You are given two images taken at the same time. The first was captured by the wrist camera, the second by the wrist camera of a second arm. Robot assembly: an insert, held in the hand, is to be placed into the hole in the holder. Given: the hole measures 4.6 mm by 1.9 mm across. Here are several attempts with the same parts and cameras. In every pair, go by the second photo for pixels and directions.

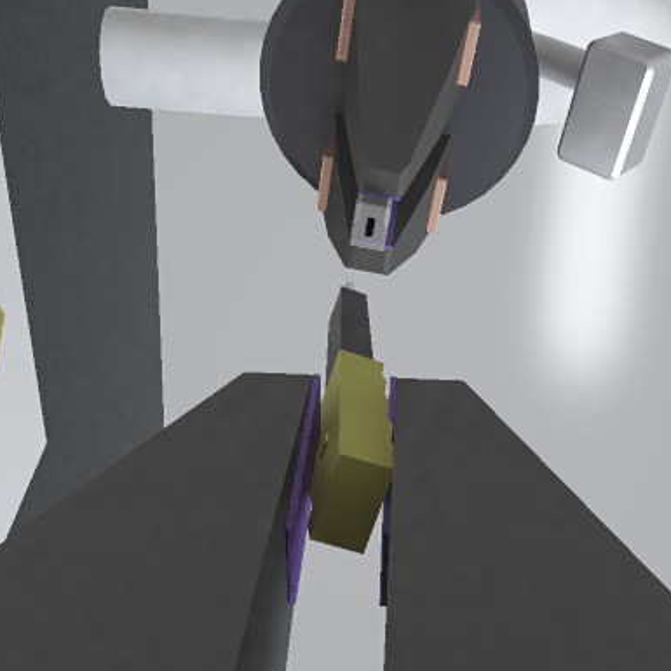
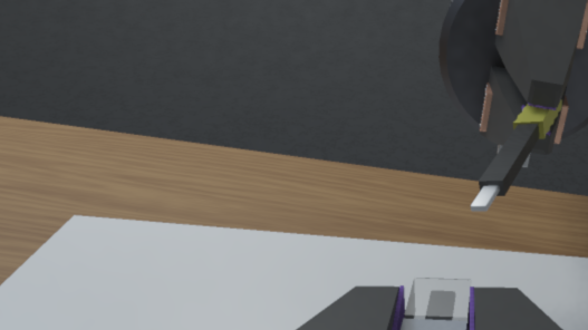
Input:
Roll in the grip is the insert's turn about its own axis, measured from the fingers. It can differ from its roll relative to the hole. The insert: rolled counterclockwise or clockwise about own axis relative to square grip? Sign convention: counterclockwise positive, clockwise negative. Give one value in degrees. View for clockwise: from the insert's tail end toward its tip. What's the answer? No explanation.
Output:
-17

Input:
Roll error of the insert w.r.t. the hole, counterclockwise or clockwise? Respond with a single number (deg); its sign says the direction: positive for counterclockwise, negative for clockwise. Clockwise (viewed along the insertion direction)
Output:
-9

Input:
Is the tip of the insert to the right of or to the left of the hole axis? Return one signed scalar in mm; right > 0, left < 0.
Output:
5

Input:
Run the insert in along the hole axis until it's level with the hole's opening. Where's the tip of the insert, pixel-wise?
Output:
(469, 303)

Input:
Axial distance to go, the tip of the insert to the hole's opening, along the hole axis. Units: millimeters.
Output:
43 mm

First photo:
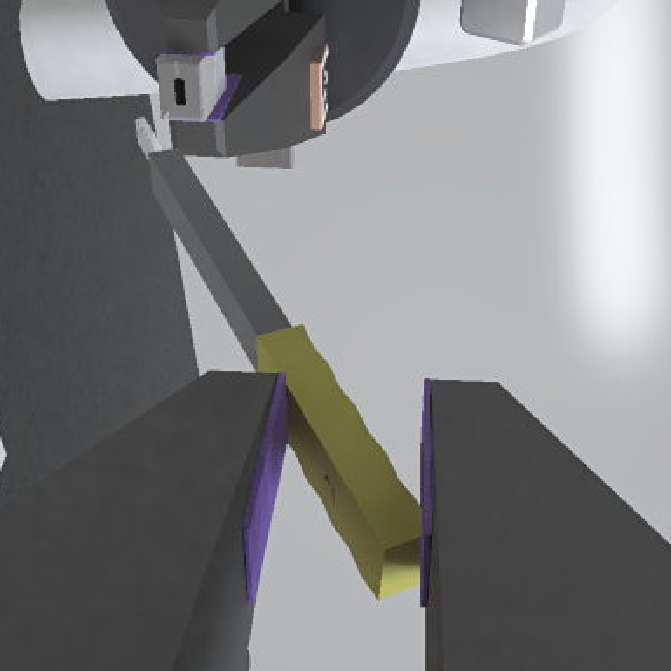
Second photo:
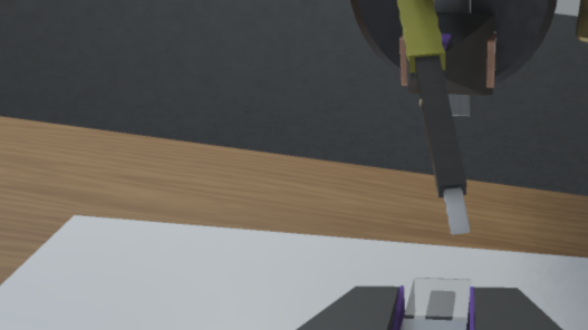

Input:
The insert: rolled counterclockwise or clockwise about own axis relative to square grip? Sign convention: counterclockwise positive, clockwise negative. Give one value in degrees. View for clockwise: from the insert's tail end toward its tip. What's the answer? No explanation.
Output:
-4

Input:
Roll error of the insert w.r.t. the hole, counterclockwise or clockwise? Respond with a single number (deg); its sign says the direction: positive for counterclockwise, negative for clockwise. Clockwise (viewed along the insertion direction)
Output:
0

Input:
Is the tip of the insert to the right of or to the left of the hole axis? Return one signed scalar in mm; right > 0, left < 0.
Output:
1

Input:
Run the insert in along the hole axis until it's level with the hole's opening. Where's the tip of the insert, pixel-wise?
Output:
(450, 295)

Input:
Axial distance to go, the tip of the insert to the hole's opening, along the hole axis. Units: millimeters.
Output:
27 mm

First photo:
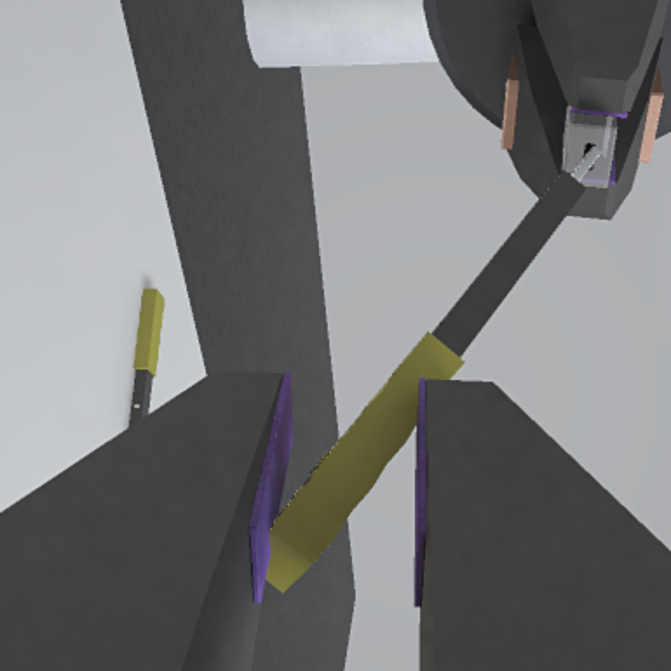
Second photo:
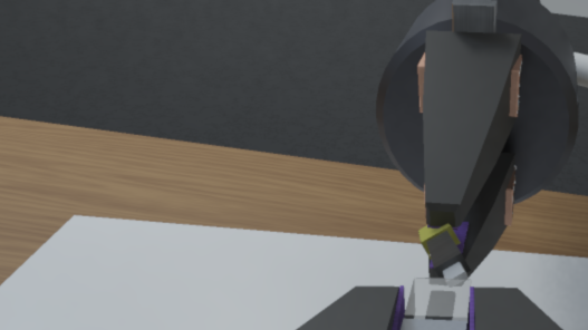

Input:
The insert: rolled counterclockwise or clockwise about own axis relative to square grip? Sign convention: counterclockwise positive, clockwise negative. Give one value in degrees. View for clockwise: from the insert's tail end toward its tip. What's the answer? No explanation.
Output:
-26

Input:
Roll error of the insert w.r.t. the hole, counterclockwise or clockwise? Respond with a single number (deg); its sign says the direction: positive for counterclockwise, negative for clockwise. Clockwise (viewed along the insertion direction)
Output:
-30

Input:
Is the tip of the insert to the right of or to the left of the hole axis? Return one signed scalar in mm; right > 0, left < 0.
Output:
2

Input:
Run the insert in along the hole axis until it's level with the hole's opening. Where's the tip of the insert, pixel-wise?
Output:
(455, 295)

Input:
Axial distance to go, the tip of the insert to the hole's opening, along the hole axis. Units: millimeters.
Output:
6 mm
